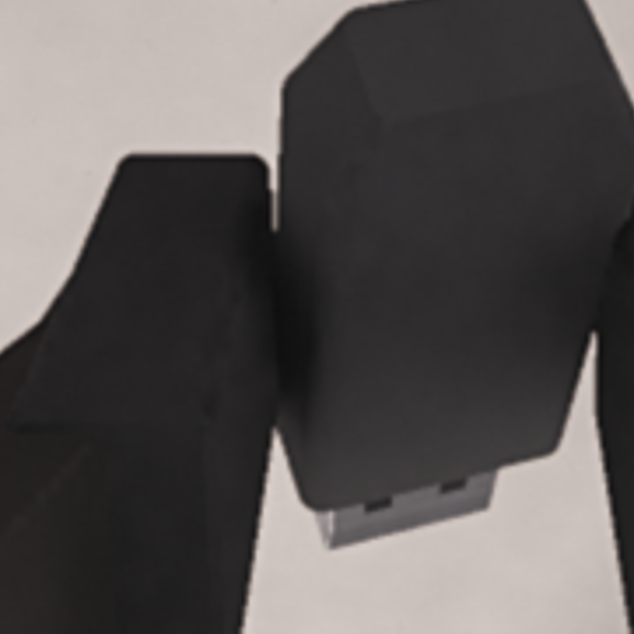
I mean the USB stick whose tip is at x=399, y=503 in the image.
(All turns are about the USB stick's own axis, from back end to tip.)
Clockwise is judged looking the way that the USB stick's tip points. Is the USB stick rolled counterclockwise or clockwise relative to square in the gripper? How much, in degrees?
18° counterclockwise

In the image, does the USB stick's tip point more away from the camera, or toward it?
Away

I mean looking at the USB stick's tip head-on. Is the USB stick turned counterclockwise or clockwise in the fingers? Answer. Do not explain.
Clockwise

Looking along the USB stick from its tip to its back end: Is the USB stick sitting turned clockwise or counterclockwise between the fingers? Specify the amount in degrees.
18° clockwise
